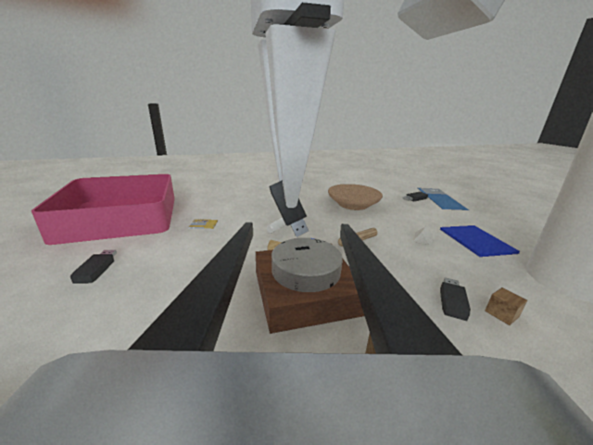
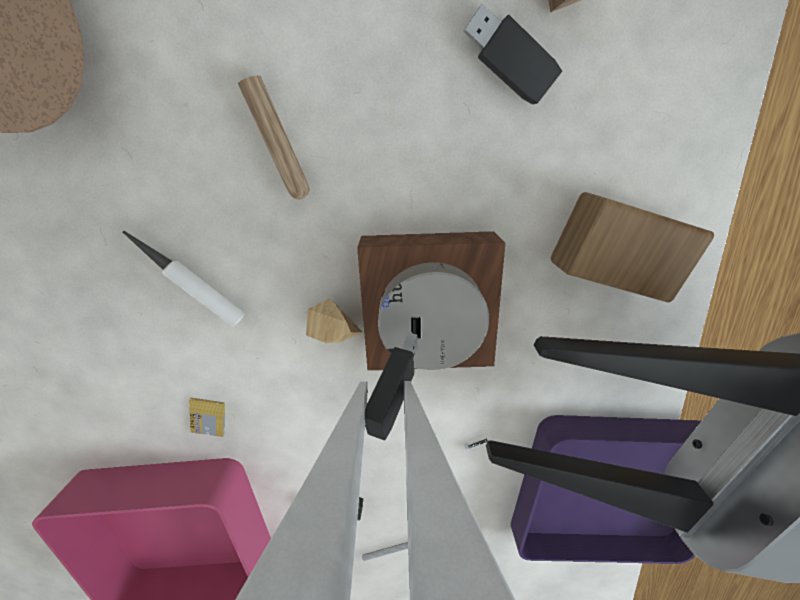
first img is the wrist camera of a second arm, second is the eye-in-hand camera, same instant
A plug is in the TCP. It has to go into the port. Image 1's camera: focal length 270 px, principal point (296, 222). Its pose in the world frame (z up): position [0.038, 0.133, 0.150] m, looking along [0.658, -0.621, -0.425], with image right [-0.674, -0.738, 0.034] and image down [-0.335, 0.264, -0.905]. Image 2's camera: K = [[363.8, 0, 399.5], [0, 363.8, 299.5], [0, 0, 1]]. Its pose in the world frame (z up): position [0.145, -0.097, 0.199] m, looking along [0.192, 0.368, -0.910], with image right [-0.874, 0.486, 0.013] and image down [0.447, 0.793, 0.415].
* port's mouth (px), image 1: (302, 248)
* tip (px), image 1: (302, 233)
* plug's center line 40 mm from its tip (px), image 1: (282, 190)
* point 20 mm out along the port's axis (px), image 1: (303, 227)
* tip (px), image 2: (413, 340)
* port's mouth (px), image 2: (416, 328)
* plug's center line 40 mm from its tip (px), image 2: (381, 412)
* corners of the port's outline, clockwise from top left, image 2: (410, 317), (420, 317), (421, 338), (411, 338)
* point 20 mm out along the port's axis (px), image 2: (418, 348)
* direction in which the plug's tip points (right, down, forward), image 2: [0.36, -0.69, 0.62]
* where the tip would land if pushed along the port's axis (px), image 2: (412, 328)
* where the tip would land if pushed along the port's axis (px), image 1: (301, 247)

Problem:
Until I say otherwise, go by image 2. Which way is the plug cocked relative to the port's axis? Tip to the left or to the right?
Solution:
right

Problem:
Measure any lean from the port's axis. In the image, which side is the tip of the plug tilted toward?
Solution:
Right

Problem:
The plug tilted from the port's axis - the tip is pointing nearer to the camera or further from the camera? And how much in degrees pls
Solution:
nearer, 21 deg

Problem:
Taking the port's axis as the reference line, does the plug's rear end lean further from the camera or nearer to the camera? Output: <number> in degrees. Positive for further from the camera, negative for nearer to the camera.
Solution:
21

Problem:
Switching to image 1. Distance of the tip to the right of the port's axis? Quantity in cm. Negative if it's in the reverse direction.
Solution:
-0.06
